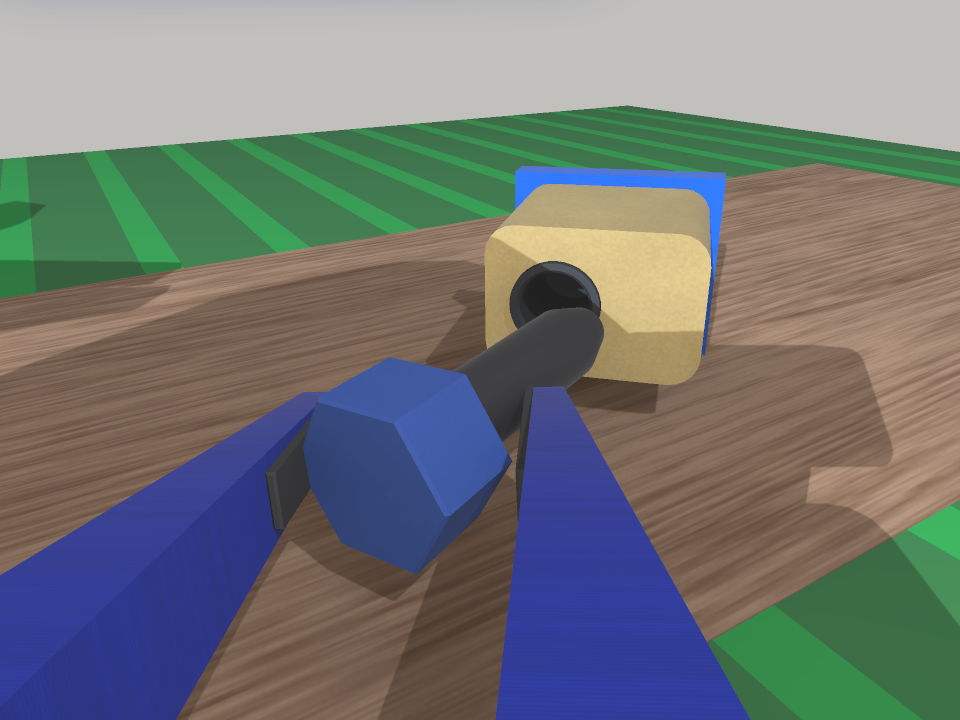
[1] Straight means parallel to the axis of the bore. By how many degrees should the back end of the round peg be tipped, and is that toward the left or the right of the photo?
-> 17.6°, toward the right.
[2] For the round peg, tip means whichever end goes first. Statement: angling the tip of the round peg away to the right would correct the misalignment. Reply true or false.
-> false
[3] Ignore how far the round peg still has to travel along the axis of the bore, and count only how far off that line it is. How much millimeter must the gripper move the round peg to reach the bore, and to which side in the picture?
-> 7.4 mm to the left
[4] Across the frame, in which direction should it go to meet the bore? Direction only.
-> left
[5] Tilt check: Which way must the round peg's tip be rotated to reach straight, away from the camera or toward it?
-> The tip must be rotated 7.5° away from the camera.
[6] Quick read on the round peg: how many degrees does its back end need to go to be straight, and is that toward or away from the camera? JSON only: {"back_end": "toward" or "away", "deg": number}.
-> {"back_end": "toward", "deg": 7.5}
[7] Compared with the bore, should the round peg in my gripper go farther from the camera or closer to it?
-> It should go closer to the camera.
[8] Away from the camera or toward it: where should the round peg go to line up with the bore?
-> Toward it
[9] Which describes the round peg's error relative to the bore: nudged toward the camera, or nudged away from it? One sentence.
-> It's nudged away from the camera.
